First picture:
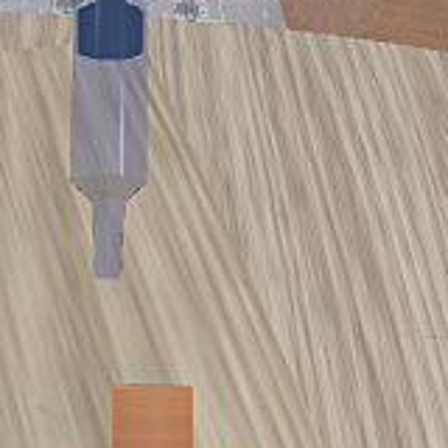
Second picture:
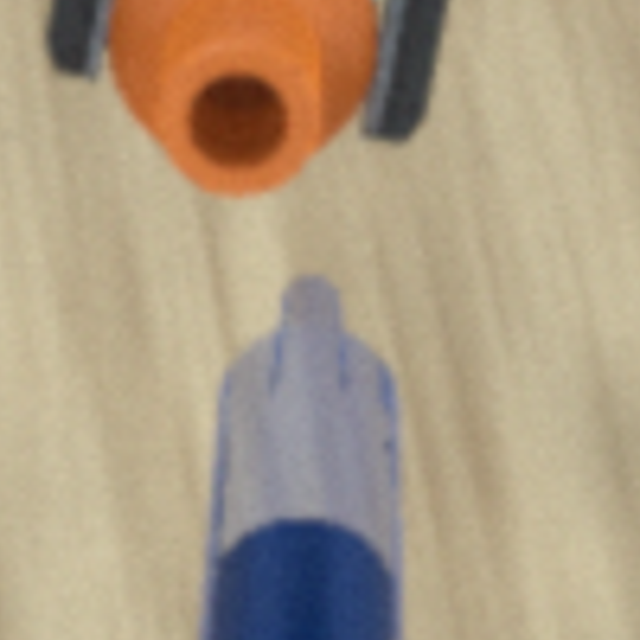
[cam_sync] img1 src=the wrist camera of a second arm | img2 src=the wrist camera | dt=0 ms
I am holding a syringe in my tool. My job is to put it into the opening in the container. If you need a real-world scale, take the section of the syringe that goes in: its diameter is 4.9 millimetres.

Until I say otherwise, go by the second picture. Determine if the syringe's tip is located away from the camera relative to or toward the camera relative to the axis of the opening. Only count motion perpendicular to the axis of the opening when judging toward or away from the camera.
away
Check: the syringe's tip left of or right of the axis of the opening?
right
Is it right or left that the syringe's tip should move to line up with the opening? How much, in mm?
left, 5.3 mm
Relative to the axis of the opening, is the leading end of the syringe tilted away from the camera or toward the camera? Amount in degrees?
toward, 2 deg
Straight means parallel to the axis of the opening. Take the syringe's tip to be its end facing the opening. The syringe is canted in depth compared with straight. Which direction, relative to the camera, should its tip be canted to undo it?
Away from the camera
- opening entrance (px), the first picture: [152, 385]
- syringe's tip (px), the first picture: [107, 277]
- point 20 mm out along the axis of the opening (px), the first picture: [152, 244]
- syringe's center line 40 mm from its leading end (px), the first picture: [110, 24]
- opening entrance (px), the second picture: [238, 122]
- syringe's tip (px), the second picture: [311, 300]
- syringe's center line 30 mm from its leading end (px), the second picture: [304, 539]
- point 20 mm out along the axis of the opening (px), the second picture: [232, 237]
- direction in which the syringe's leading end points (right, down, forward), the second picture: [0.03, -0.61, 0.80]
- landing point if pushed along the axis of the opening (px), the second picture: [310, 206]
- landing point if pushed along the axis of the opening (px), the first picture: [107, 384]
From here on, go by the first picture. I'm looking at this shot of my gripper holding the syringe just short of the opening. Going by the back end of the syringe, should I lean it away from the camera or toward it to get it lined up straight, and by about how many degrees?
Toward the camera, 2°
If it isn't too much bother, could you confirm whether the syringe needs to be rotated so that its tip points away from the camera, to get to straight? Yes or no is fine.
Yes
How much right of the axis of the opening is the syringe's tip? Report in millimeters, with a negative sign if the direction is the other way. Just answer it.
-6.4
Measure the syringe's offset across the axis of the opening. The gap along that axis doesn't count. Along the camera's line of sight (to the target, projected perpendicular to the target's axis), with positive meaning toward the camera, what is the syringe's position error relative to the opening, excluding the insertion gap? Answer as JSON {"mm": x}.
{"mm": -5.0}
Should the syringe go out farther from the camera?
No
